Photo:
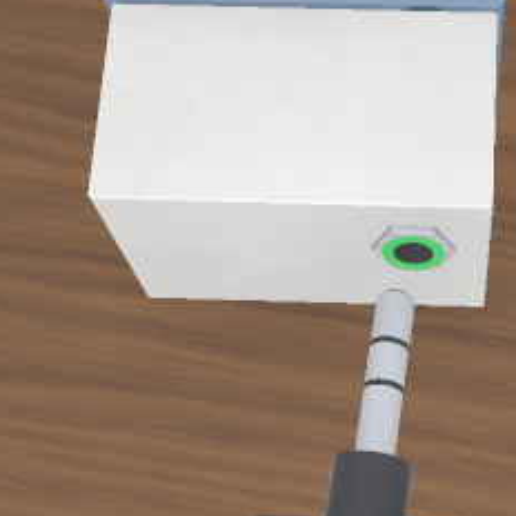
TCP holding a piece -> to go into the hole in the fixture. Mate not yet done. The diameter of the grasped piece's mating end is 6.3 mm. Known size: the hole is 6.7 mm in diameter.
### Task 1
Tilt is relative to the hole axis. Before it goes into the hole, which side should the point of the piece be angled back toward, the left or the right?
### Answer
It should be angled back toward the left.
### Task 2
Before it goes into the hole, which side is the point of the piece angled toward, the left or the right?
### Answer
It's angled toward the right.
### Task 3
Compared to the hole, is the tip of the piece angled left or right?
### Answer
Right.
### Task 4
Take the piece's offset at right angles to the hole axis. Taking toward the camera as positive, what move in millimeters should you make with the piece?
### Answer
1.8 mm
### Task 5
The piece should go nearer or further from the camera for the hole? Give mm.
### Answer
Nearer, 1.8 mm.
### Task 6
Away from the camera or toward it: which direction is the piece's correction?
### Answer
Toward the camera.
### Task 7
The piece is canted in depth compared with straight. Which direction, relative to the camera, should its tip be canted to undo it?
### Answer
Toward the camera
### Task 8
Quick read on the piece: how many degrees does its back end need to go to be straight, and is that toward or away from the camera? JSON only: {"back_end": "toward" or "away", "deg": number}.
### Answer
{"back_end": "away", "deg": 1.9}
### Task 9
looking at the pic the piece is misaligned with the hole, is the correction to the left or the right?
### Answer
to the right
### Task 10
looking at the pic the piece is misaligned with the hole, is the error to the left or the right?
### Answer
to the left
